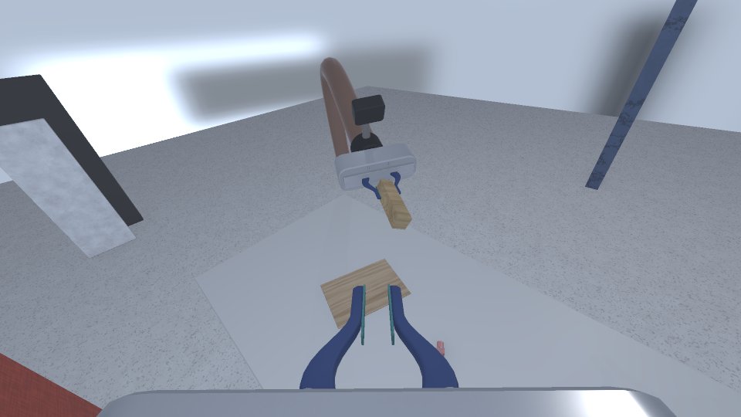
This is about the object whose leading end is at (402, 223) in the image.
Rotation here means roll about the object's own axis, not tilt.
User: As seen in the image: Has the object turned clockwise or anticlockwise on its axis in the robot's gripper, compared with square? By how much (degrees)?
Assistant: Clockwise, 27 degrees

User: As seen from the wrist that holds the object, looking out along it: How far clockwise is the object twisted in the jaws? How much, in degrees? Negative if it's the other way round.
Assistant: -27

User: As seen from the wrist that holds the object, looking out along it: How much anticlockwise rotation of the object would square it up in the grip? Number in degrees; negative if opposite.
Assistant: -27

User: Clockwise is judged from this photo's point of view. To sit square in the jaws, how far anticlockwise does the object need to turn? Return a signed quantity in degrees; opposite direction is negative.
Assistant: 27
